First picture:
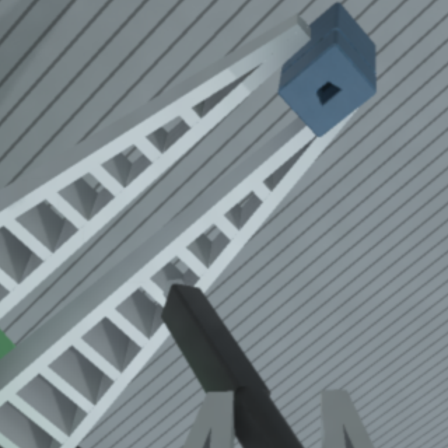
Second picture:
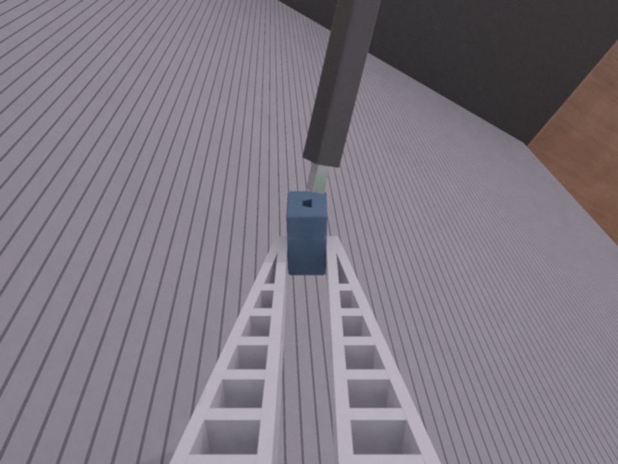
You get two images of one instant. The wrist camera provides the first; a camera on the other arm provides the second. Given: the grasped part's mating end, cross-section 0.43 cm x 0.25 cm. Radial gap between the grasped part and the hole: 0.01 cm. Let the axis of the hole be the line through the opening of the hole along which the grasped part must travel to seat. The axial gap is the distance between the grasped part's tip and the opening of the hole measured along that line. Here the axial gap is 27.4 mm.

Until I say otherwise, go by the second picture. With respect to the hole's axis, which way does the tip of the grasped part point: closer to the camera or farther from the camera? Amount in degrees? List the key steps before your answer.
If it were straight, the grasped part would be seen about 58° from end-on
It's seen about 80° from end-on
Its rear end leans 80 - 58 = 22° farther from the camera, so its tip points closer to the camera
Answer: Closer, 22 degrees

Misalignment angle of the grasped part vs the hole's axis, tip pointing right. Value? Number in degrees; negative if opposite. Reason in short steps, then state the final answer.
Tip at (313, 190)
30 mm back along its center line: (348, 45)
If it were straight, that would be at (314, 48)
The difference has a component of 35.6 px right
At about 5.28 px/mm, that's 35.6 / 5.28 = 6.7 mm
Its rear end leans asin(6.7 / 30) = 13° that way, so its tip points left
Answer: -13

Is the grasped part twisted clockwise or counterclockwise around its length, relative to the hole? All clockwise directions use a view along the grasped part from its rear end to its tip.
Counterclockwise

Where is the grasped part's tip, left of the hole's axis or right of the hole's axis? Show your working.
Tip at (313, 190), hole at (306, 203)
Gap along the axis ≈ 27.4 mm
Pushed straight in, it lands at (313, 285)
Its miss has a component of 6.4 px right
Scale that way ≈ 3.64 px/mm
Offset = 6.4 / 3.64 = 1.8 mm
Answer: Right

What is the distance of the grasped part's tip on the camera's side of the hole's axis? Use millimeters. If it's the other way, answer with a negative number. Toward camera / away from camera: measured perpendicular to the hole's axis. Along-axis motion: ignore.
36.8

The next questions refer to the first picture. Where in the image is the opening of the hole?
(326, 92)

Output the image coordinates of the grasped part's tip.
(171, 288)

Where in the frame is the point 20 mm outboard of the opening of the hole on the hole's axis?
(323, 139)

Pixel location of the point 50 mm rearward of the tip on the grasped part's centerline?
(268, 441)

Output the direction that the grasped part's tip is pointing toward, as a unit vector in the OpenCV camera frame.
[-0.35, -0.52, 0.78]

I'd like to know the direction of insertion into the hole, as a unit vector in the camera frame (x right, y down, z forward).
[0.07, -0.61, 0.79]

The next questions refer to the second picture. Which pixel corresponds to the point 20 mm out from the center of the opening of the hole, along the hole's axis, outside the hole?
(306, 143)

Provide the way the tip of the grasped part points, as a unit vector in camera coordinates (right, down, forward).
[-0.22, 0.94, 0.26]

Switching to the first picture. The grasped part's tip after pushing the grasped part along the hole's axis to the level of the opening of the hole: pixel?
(190, 214)

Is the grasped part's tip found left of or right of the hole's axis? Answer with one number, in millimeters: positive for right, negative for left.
-21.4

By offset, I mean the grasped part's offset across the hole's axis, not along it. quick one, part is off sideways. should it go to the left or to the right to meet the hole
to the right
